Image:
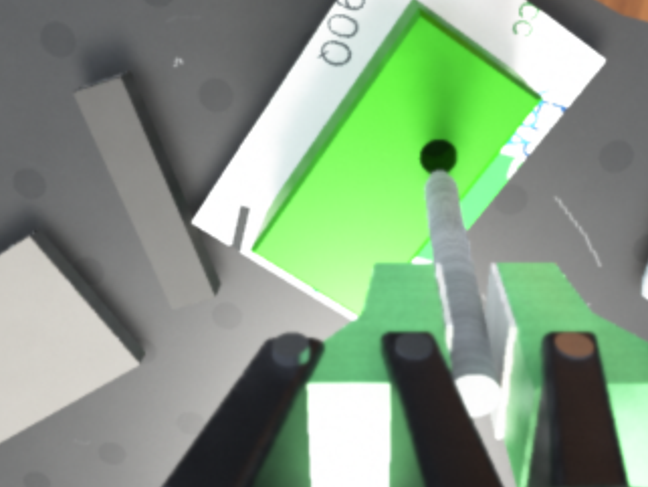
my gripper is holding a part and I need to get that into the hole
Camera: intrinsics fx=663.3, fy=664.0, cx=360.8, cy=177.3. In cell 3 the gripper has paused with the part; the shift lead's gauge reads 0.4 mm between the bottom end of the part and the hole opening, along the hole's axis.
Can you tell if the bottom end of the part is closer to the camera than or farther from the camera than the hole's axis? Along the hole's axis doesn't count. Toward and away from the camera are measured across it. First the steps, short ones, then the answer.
Tip at (439, 180), hole at (438, 157)
Gap along the axis ≈ 0.4 mm
Pushed straight in, it lands at (439, 179)
Its miss has a component of 22.1 px farther from the camera
Scale that way ≈ 4.02 px/mm
Offset = 22.1 / 4.02 = 5.5 mm
Answer: farther

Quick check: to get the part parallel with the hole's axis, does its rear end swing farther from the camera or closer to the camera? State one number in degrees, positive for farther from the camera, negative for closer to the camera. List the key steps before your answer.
If it were straight, the part would be seen about 21° from end-on
It's seen about 26° from end-on
Its rear end leans 26 - 21 = 5° farther from the camera, so its tip points closer to the camera
Answer: -5

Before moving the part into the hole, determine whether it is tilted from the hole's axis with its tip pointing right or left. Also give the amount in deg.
right, 2°
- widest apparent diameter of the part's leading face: 22 px
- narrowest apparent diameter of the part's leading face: 20 px
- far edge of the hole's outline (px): (442, 174)
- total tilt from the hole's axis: 6°
